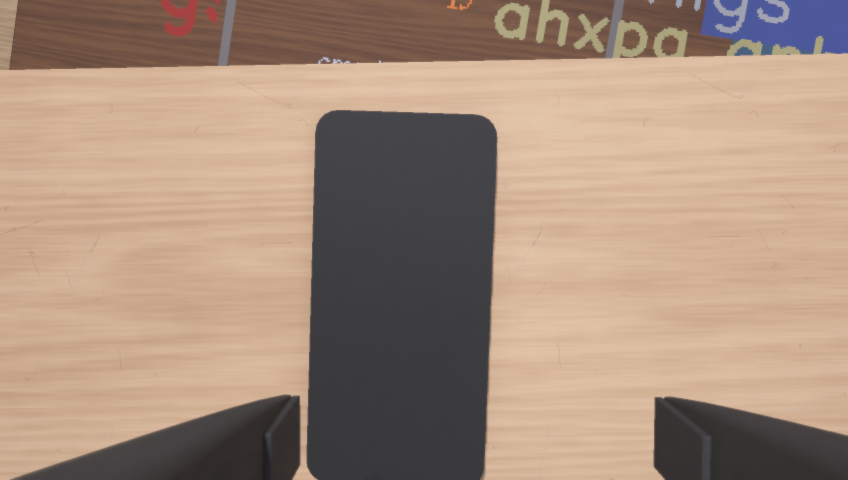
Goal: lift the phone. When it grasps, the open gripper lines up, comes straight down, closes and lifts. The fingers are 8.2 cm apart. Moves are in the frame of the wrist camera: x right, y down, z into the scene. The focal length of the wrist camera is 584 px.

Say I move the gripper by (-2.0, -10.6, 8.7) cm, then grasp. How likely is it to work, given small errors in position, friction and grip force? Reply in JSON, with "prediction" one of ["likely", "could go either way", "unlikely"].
{"prediction": "unlikely"}
